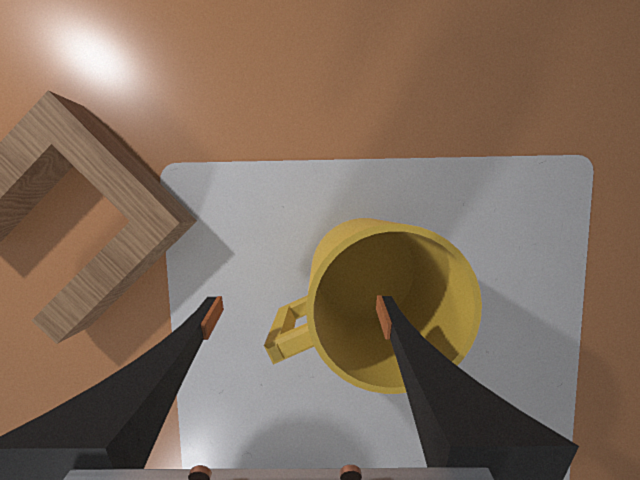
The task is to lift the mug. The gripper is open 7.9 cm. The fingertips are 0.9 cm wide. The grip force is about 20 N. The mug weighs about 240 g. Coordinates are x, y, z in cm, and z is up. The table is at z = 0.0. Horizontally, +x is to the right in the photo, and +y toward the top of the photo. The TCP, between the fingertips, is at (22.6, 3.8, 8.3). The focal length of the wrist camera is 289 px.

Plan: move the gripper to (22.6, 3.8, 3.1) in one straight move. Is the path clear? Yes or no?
Yes

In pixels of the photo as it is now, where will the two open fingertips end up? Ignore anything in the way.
(248, 278) and (361, 278)
